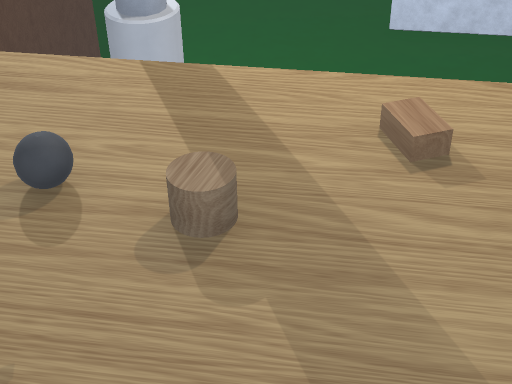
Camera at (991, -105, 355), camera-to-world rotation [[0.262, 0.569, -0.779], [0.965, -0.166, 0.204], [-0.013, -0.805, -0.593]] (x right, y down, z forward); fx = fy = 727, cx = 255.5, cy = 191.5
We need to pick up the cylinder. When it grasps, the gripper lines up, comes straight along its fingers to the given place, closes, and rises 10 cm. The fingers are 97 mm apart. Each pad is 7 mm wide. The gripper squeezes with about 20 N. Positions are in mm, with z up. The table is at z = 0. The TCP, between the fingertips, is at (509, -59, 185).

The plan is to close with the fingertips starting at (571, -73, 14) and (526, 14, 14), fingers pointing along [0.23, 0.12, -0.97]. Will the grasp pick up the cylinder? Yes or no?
Yes
